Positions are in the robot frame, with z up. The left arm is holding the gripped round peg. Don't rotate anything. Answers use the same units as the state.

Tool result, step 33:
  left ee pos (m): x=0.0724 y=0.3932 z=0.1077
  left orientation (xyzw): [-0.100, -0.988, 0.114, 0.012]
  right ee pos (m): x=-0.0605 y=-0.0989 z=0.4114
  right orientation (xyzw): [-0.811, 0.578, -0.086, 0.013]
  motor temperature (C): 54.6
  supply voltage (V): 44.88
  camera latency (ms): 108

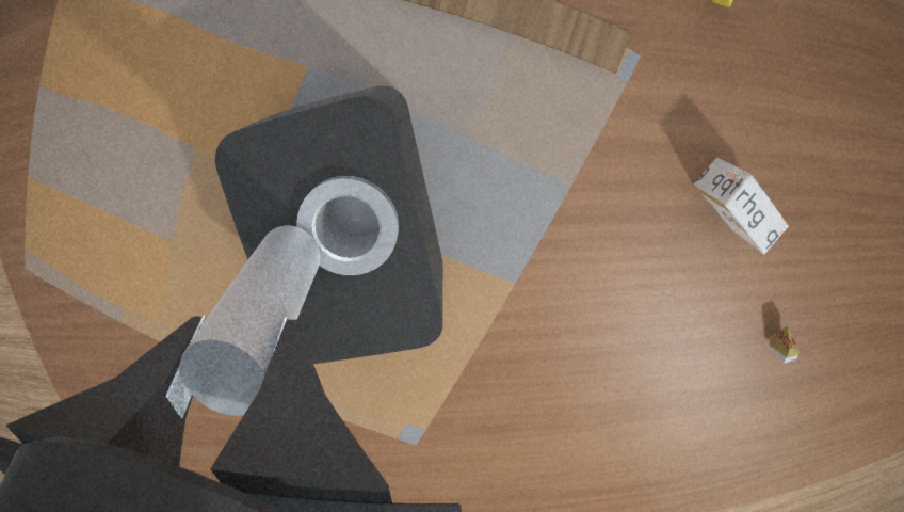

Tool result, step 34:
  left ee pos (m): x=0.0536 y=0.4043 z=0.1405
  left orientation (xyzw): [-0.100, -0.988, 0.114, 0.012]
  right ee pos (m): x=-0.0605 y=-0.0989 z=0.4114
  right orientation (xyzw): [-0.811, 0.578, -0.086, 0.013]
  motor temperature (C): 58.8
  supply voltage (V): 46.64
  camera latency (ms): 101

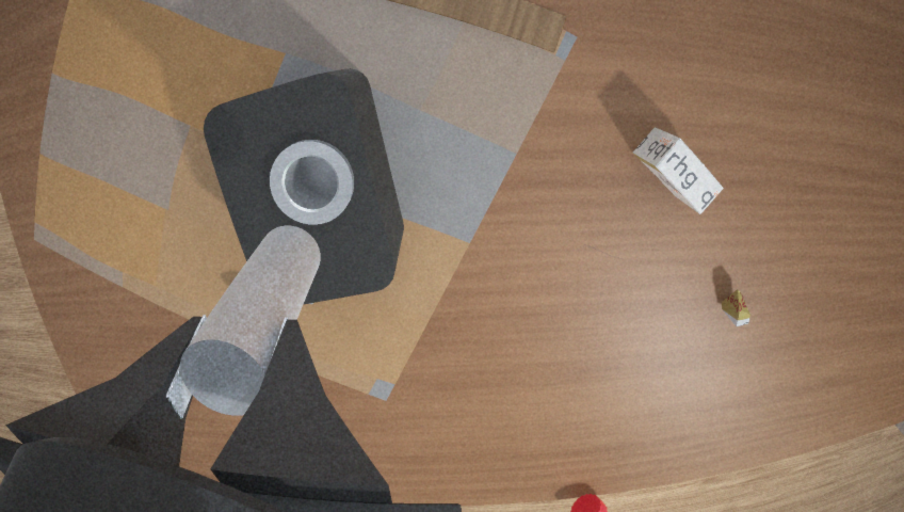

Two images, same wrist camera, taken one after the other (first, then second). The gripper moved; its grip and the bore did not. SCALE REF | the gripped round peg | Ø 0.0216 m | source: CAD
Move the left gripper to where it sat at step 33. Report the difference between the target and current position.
x=0.0188 y=-0.0111 z=-0.0328
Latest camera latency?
101 ms
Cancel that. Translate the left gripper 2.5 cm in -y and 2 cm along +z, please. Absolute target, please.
x=0.0536 y=0.3793 z=0.1605
